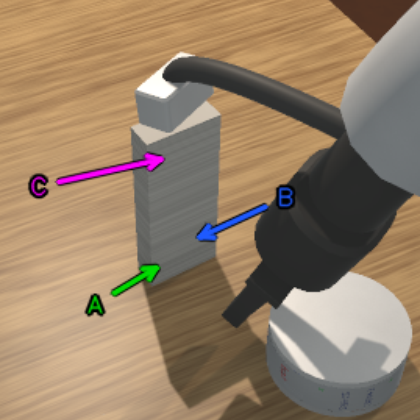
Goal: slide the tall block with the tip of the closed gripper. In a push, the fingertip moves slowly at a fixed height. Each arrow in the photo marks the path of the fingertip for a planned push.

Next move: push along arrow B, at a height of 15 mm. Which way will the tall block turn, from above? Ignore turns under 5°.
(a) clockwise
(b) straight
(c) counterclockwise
b
